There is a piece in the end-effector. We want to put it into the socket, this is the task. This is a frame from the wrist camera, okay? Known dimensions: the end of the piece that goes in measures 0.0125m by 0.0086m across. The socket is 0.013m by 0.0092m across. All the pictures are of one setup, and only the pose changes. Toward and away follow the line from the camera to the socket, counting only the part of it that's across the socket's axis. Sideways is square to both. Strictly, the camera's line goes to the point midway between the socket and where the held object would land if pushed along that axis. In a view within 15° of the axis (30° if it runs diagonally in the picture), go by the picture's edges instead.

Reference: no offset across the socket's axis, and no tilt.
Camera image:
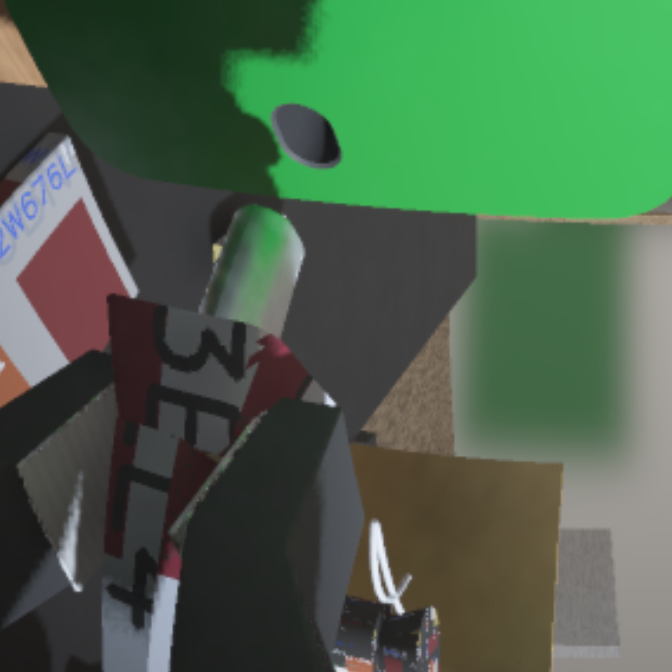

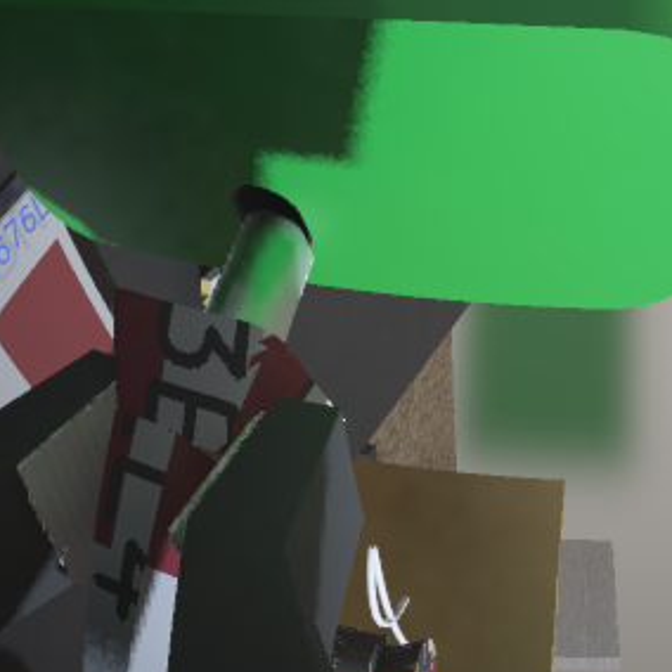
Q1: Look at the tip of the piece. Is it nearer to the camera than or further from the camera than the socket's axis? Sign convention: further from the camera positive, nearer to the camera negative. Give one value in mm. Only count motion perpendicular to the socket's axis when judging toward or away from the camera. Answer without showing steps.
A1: 2.8
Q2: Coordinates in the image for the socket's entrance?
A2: (271, 220)

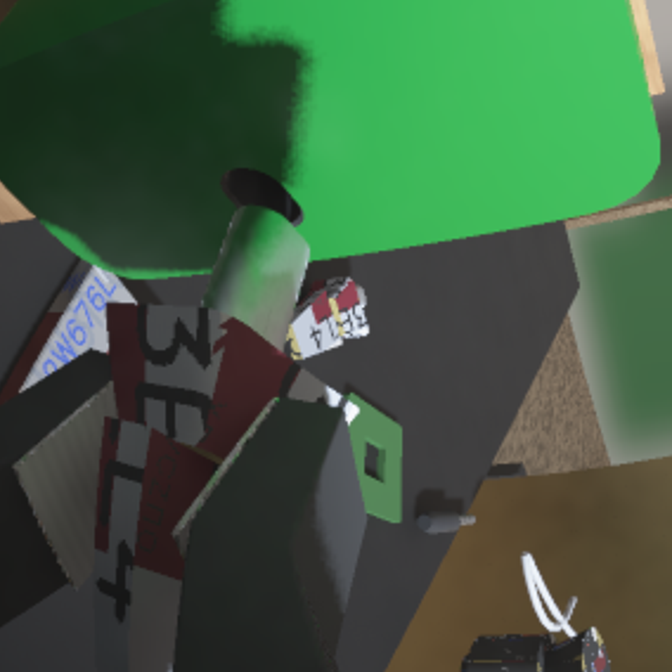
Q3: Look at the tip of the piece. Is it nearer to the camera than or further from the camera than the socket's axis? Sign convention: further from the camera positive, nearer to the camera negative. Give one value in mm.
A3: -3.0
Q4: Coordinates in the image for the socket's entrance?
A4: (262, 200)

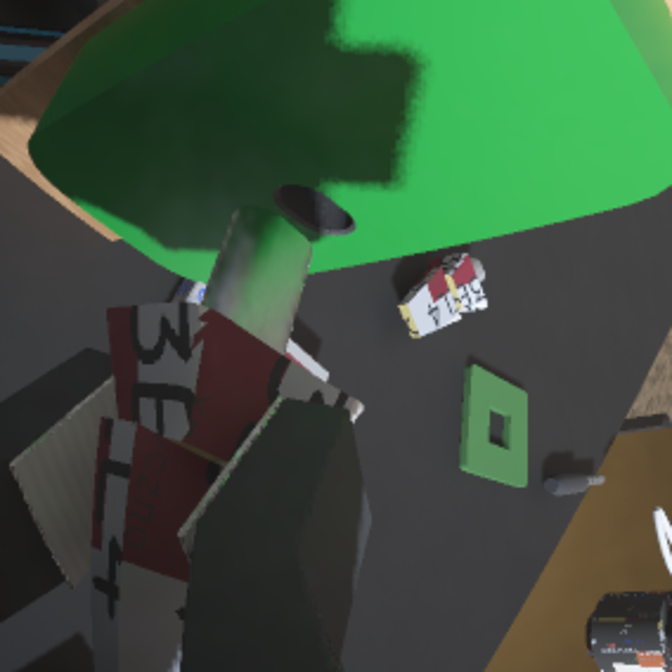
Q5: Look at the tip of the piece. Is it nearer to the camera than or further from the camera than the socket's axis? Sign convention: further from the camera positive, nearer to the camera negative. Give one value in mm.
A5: -7.0
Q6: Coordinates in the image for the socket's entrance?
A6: (314, 211)

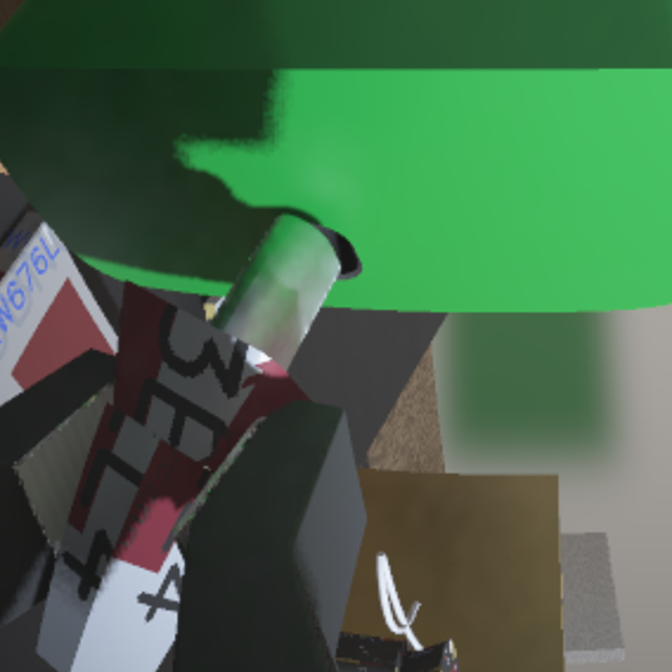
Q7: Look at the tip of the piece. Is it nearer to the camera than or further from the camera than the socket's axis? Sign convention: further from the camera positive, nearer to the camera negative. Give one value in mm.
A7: -4.1
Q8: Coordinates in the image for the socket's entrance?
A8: (322, 253)

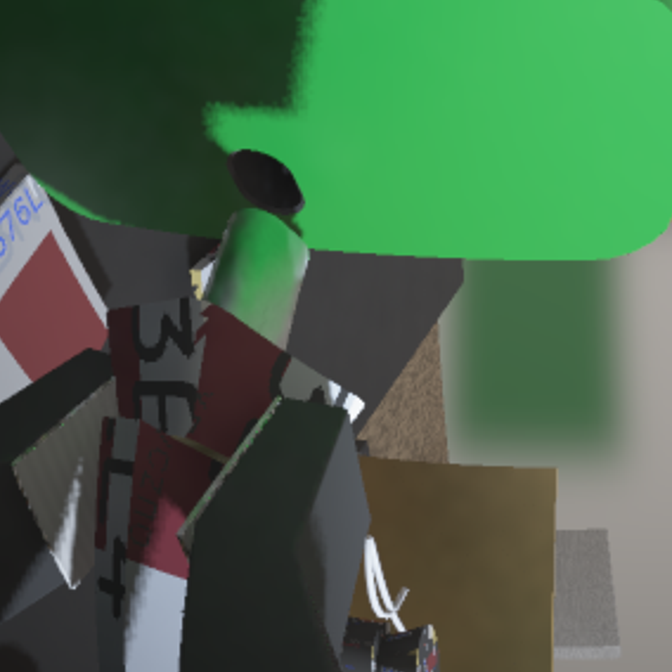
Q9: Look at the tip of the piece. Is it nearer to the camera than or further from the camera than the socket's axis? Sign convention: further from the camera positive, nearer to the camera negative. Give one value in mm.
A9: 1.4
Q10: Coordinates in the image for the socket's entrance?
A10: (265, 183)
